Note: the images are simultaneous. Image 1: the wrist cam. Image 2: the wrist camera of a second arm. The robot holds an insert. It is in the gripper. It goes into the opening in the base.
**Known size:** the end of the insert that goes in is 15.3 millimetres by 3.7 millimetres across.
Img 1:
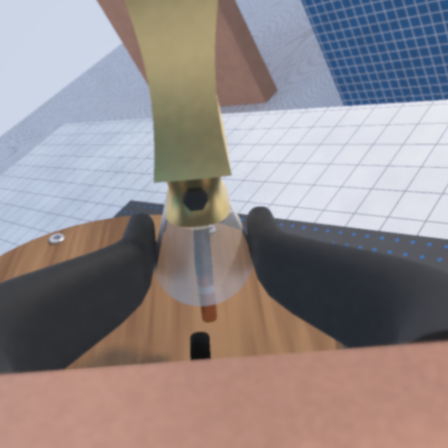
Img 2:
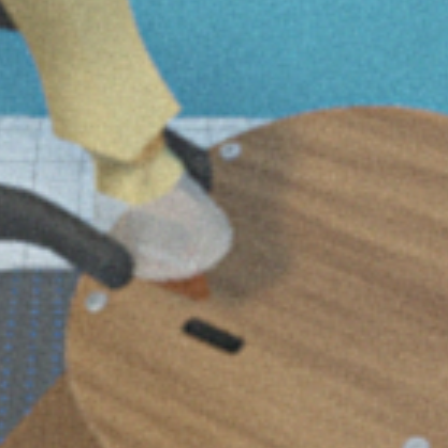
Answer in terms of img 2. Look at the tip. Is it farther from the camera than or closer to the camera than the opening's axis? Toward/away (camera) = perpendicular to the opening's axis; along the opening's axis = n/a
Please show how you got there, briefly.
Img 2: tip at (181, 287), opening at (212, 335)
Img 1: tip at (208, 300), opening at (200, 355)
Let g be the gap along the axis, d the offset away from img 2's camera, and s the offset to the right in img 2
s ≈ -2.4 mm
In img 2 it looks 11.5 mm out along the axis: 0.68 g + 0.73 d = 11.5
In img 1 it looks 12.6 mm out along the axis: 0.68 g - 0.59 d + 0.43 s = 12.6
Solving: g = 18.6 mm, d = -1.6 mm
Answer: closer
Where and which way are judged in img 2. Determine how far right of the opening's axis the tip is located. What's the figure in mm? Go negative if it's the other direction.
-2.4
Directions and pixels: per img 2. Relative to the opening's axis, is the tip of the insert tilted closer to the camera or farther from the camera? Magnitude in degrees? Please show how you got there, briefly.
Tip at (181, 287)
50 mm back along its center line: (98, 78)
If it were straight, that would be at (102, 90)
The difference has a component of 12.9 px farther from the camera
At about 3.6 px/mm, that's 12.9 / 3.6 = 3.6 mm
Its rear end leans asin(3.6 / 50) = 4° that way, so its tip points closer to the camera
Answer: 4 degrees closer
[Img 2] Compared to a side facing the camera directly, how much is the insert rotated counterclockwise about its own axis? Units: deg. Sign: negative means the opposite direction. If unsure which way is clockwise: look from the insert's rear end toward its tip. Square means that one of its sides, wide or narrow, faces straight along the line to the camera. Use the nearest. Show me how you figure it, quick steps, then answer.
Across its tip, its midline runs from (176, 293) to (186, 282)
Square to the camera, that would run from (173, 290) to (189, 284)
So it's rolled about 35° counterclockwise
Answer: 35
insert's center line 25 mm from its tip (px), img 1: (199, 217)
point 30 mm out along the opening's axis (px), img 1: (194, 263)
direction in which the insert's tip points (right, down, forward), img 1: [0.06, 0.82, 0.57]
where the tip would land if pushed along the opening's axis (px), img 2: (204, 344)
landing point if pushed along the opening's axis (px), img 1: (211, 354)
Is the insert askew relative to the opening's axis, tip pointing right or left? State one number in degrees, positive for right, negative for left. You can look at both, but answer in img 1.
2
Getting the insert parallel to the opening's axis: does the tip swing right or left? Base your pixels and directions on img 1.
left
